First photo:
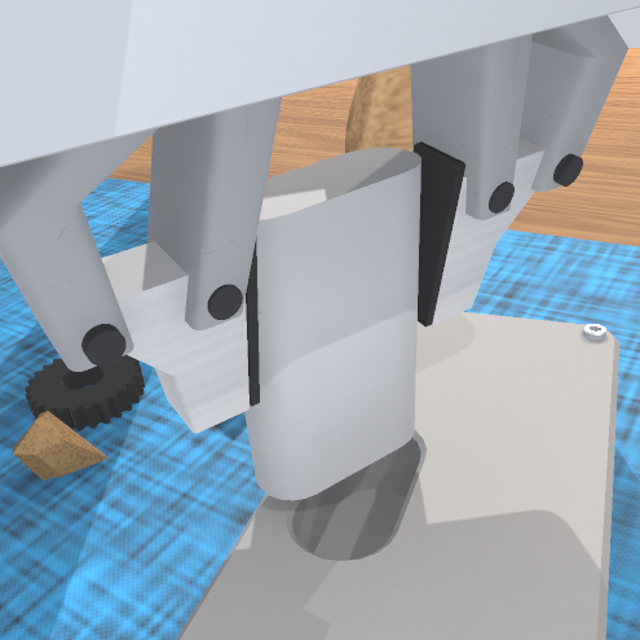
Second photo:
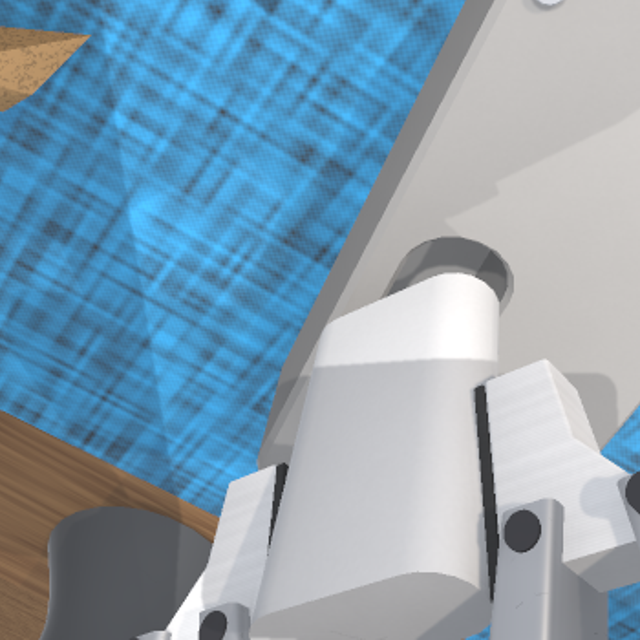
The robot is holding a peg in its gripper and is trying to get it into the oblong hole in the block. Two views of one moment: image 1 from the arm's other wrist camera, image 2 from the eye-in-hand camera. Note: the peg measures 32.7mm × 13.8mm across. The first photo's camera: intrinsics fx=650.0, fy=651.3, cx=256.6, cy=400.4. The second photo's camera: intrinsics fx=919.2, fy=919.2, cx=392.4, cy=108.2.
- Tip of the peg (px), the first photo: (336, 449)
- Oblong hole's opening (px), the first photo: (359, 480)
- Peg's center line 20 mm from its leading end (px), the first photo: (330, 357)
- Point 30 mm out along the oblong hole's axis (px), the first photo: (355, 338)
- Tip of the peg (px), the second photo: (407, 326)
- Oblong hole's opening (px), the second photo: (431, 321)
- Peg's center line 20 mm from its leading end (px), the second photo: (393, 425)
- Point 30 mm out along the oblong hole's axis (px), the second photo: (417, 470)
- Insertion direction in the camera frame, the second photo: [0.10, -0.51, 0.86]
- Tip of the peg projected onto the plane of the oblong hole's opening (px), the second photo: (409, 305)
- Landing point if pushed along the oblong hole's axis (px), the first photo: (337, 469)

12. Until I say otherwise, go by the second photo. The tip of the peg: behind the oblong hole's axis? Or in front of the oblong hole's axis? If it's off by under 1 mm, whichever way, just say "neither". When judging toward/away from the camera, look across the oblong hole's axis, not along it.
In front

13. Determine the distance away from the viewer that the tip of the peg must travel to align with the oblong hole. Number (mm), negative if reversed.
3.1

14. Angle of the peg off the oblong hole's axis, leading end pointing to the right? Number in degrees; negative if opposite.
0

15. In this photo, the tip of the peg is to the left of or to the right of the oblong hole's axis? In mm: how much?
3.9 mm left

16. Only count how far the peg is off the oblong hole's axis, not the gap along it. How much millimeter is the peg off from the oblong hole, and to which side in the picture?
3.9 mm to the left

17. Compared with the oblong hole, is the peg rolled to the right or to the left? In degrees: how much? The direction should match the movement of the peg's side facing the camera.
33° right

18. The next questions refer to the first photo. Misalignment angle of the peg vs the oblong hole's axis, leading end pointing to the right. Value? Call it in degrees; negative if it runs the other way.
1

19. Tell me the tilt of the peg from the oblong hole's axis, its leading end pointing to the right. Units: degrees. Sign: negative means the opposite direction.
1

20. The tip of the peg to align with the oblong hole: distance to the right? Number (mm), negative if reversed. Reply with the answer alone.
3.9
